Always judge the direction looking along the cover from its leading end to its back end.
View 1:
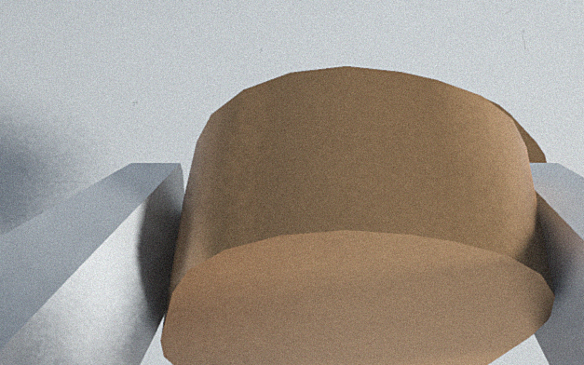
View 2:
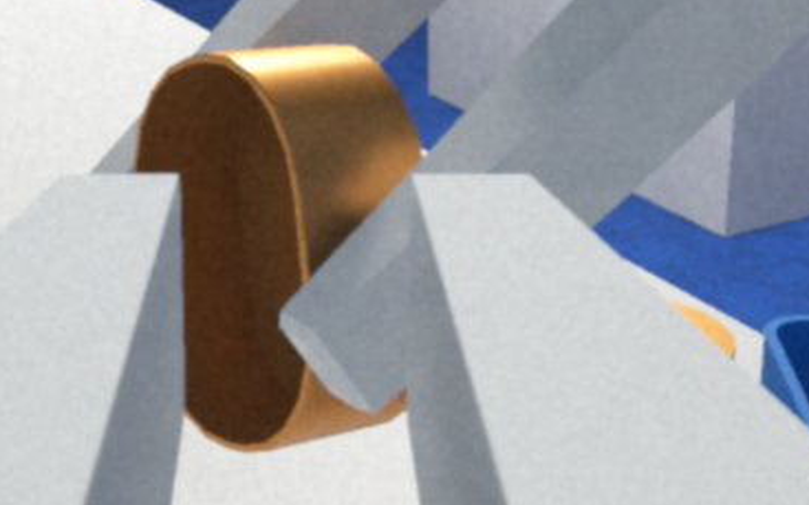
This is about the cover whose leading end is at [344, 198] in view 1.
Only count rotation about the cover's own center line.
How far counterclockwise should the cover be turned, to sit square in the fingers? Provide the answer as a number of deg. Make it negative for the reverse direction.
-18
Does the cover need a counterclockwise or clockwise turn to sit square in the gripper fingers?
clockwise
